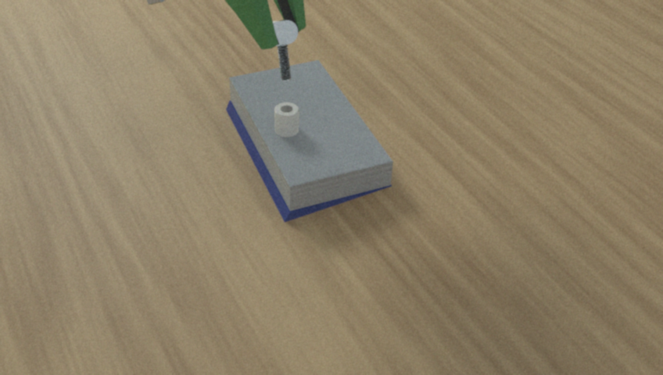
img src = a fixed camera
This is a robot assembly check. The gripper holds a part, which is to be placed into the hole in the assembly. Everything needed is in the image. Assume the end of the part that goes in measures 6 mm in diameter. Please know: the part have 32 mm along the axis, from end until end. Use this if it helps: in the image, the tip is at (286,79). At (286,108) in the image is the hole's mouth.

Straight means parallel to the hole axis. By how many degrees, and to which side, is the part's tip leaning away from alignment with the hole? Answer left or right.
6 degrees, right
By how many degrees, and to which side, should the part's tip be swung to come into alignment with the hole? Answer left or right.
6 degrees, left
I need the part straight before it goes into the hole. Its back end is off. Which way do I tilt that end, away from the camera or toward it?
Toward the camera.
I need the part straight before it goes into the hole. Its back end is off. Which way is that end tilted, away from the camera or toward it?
Away from the camera.
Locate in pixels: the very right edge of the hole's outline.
(292,108)
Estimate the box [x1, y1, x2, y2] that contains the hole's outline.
[280, 105, 292, 112]
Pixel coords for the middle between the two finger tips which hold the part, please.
(284,38)
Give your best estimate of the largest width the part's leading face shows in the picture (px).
10
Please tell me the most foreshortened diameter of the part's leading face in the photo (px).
3
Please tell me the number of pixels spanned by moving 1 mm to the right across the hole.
1.8
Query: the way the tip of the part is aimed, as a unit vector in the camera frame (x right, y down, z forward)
[0.09, 0.92, 0.39]
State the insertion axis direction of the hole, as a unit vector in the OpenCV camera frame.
[-0.03, 0.75, 0.66]
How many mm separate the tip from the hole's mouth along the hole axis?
19.7 mm
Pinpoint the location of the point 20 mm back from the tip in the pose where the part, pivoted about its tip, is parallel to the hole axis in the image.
(285,47)
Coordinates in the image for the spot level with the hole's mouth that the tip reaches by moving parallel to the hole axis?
(286,109)
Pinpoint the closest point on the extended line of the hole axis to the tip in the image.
(286,79)
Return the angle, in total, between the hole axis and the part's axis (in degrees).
20
